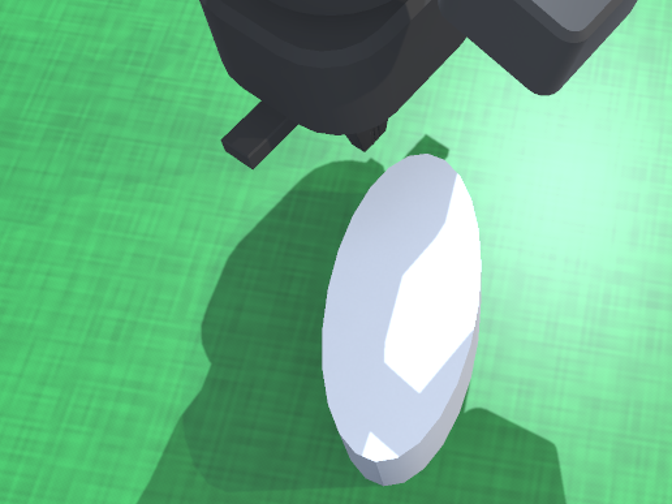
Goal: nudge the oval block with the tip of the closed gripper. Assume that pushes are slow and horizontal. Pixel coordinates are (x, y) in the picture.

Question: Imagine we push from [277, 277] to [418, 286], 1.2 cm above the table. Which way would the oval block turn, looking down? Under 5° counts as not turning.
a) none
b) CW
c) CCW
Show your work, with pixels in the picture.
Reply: In the picture, it goes mostly right.
The center of mass is at [406, 315].
The push's line passes above the center of mass.
Pushing right, above the center of mass, turns it clockwise.
Answer: b
